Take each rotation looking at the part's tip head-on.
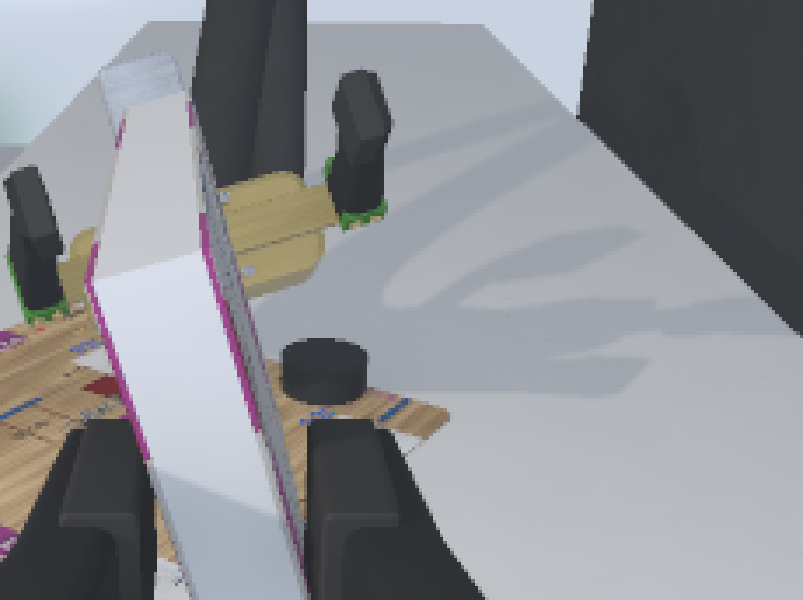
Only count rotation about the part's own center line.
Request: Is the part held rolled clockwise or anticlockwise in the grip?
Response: Clockwise

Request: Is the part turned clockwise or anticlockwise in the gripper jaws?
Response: Clockwise
